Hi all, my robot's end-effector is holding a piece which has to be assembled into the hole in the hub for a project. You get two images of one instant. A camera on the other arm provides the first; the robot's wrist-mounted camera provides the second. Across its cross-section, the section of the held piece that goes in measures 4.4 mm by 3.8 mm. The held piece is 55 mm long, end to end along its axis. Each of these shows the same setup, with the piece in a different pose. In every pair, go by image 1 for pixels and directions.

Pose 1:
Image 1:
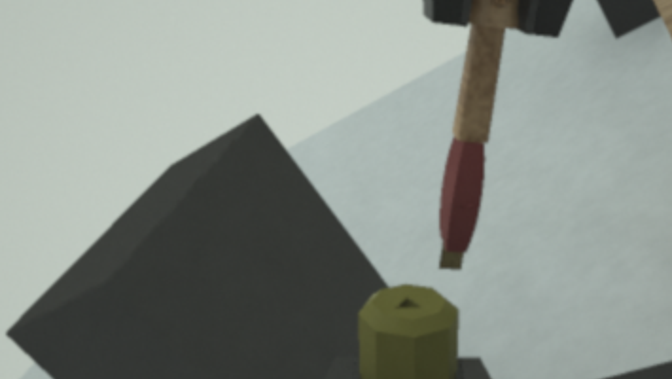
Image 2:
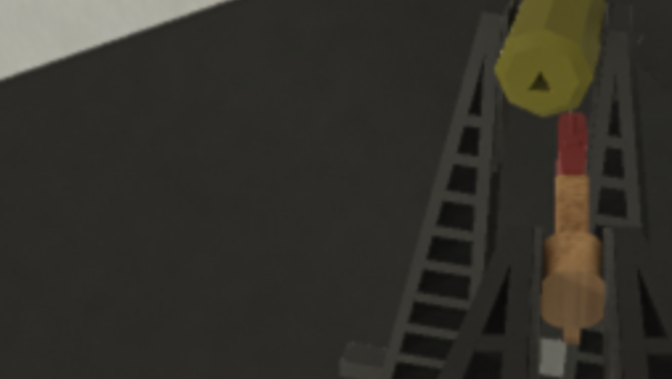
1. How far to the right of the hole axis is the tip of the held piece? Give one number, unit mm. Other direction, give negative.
8
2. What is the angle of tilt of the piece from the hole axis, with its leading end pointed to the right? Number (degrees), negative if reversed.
-7
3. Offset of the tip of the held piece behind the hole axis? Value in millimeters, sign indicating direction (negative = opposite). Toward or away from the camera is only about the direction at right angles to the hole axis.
-1
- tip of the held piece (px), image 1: x=448, y=266

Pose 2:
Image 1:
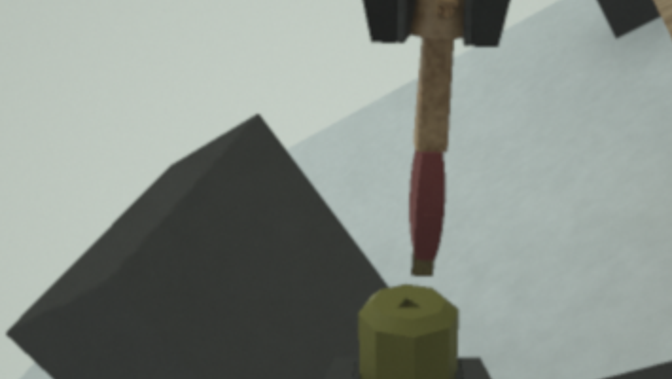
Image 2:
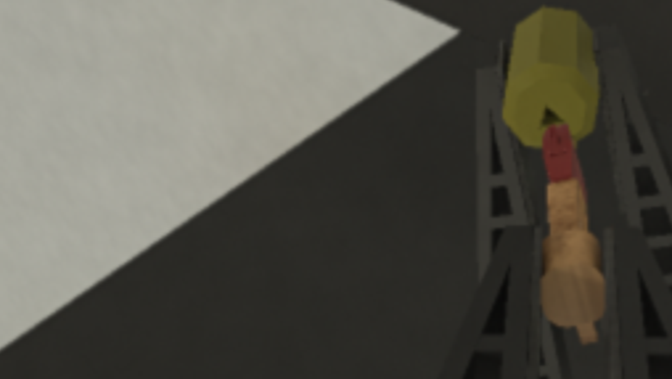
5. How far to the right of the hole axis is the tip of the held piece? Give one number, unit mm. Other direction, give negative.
2
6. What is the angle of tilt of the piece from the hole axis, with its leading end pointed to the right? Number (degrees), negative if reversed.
-3
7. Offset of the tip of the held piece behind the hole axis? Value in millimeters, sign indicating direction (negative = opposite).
0
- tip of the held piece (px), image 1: x=421, y=273

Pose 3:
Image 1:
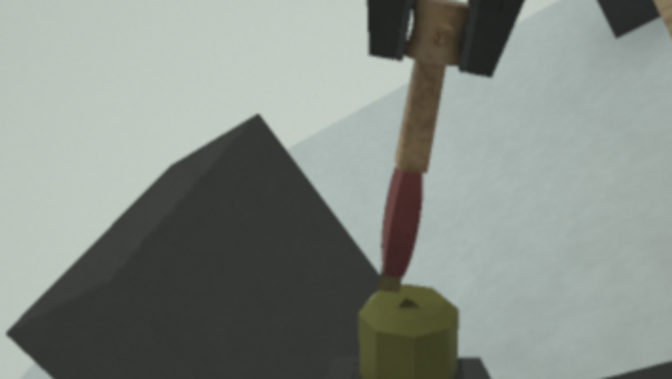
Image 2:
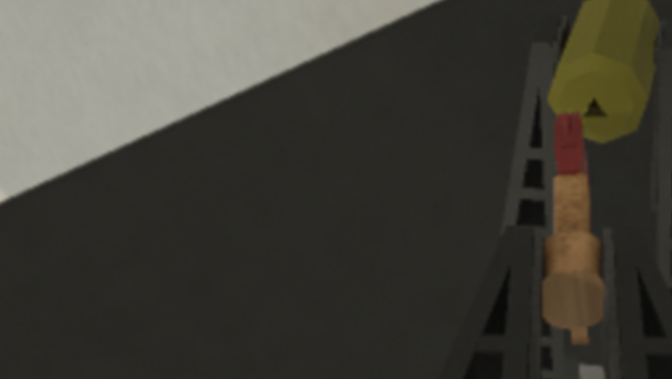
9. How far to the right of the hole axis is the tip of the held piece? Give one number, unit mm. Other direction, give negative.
-4
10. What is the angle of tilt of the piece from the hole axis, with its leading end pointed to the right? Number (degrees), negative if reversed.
-10
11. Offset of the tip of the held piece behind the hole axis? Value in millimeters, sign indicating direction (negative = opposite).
0
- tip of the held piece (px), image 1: x=387, y=288
